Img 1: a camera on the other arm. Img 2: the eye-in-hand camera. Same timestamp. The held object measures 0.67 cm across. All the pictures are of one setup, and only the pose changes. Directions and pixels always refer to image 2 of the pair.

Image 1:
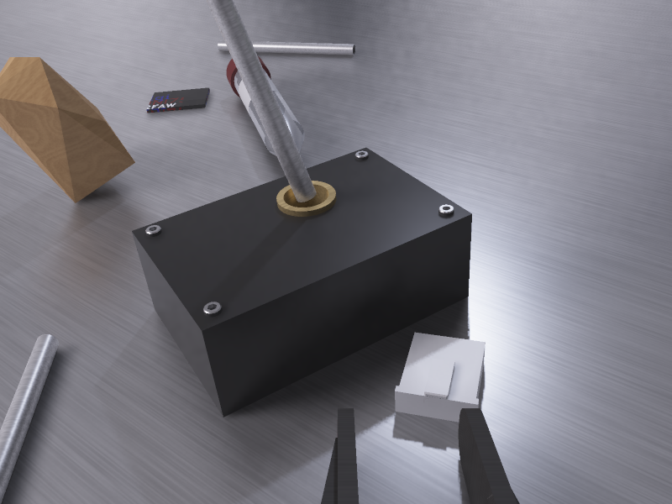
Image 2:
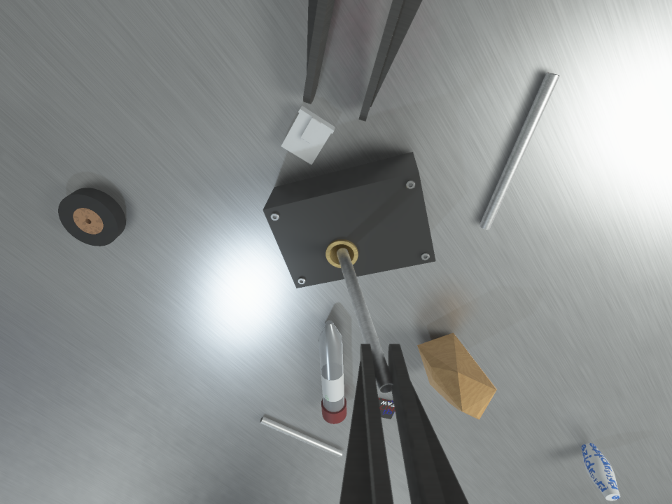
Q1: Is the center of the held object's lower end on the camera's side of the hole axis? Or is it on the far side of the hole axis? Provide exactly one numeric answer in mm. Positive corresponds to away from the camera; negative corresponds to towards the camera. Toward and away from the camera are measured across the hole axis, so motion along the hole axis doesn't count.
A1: -2
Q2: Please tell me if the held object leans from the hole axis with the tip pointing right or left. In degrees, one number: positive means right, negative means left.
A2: -15
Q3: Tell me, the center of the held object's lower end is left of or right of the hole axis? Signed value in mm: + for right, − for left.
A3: 0
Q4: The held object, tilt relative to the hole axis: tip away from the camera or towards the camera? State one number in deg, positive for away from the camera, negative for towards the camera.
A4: -4
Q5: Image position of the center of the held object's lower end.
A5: x=342, y=252
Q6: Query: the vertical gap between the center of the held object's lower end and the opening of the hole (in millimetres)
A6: 1

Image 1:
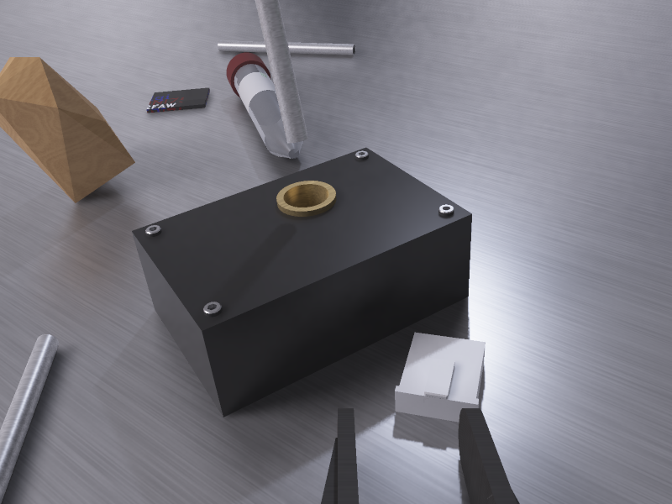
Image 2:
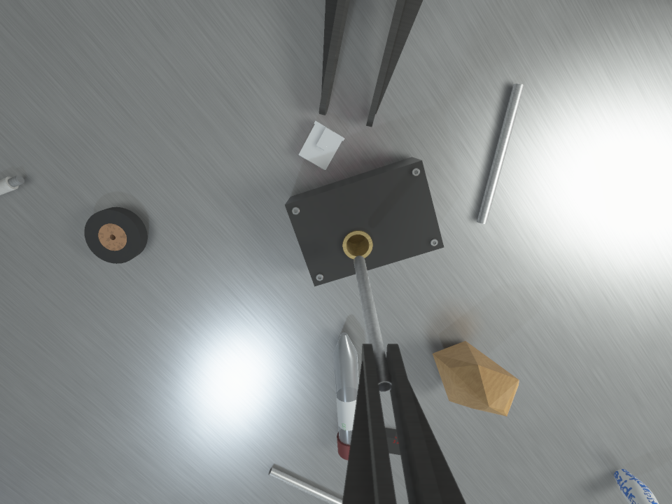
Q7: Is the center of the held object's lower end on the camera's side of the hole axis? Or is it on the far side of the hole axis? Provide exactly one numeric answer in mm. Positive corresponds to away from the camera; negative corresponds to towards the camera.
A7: 4
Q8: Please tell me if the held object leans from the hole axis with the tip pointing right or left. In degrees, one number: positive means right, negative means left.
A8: -1
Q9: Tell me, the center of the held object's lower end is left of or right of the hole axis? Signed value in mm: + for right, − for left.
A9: -1
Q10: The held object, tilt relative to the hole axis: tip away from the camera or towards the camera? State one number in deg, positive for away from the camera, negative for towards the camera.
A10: -16
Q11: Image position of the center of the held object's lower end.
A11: x=359, y=260
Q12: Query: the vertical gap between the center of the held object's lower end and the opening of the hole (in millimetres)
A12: 18

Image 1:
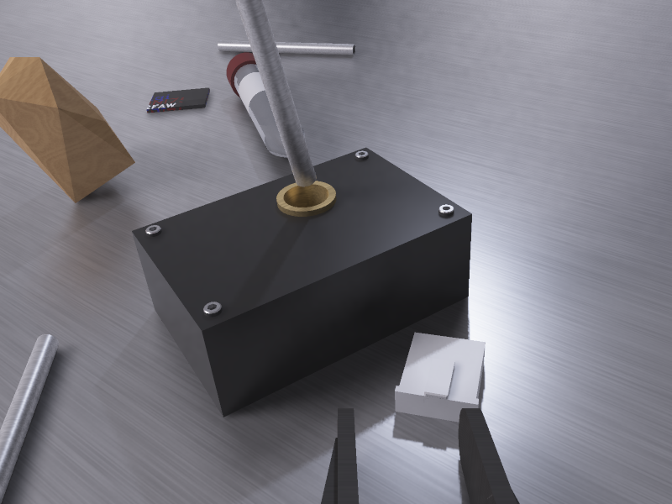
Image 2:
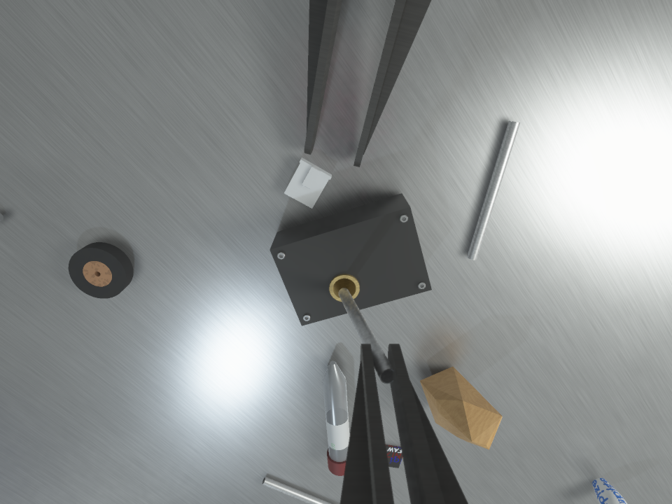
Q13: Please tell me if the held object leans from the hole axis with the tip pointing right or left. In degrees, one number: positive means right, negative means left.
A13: -10
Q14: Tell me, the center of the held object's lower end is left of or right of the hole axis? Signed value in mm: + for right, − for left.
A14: -1
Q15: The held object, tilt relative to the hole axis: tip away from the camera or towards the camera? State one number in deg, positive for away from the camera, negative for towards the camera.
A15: 7
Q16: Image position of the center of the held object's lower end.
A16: x=343, y=293
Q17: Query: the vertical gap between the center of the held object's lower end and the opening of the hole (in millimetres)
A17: 6
